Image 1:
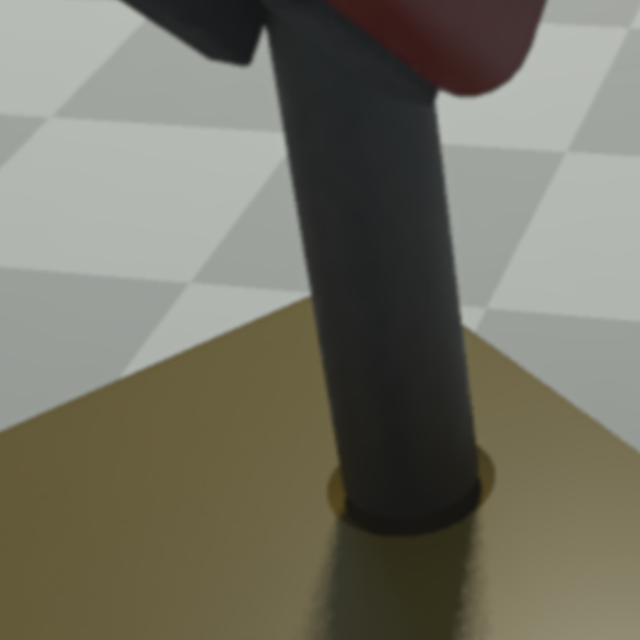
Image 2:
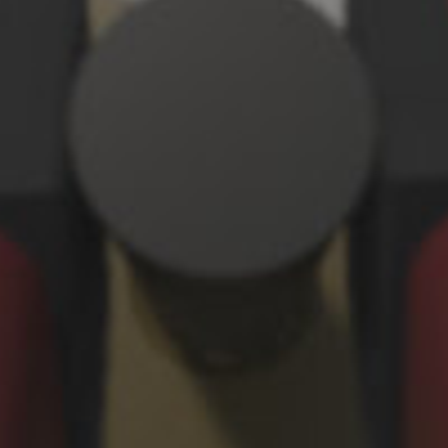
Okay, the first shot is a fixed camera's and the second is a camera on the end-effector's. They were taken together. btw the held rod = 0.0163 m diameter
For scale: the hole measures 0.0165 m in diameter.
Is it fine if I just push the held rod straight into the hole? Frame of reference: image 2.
Yes. It's lined up and straight, so guide it straight in.
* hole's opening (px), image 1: [411, 482]
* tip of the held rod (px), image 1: [410, 473]
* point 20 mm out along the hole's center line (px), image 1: [391, 343]
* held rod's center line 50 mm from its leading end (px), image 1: [357, 97]
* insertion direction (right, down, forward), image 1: [0.05, 0.83, 0.55]
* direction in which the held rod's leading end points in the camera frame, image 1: [0.05, 0.83, 0.56]
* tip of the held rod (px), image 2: [225, 276]
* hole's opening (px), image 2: [224, 277]
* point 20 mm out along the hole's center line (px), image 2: [223, 256]
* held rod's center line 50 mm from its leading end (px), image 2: [224, 212]
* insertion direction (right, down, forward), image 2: [0.03, 0.26, 0.96]
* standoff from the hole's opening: 0.0014 m
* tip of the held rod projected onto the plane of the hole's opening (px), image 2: [225, 277]
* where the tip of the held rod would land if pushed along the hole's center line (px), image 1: [412, 482]
